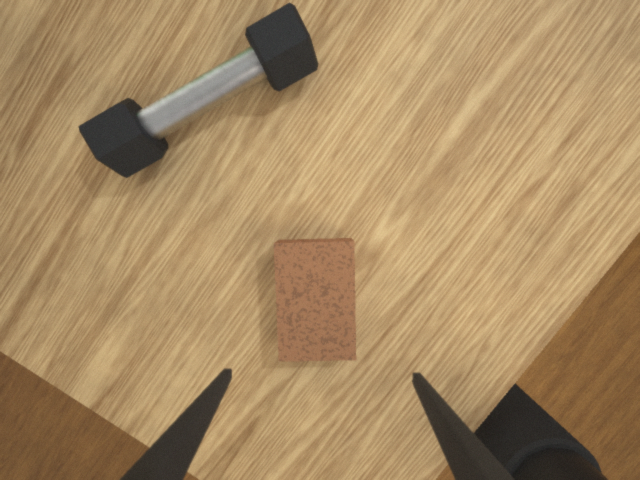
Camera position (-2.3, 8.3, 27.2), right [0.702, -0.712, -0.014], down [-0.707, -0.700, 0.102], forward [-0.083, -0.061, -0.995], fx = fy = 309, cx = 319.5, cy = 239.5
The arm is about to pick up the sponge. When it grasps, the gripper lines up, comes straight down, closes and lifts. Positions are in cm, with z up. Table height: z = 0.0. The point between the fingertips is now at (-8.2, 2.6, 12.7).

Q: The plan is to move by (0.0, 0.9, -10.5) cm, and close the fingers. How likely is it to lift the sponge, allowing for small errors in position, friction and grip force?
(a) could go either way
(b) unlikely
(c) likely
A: c
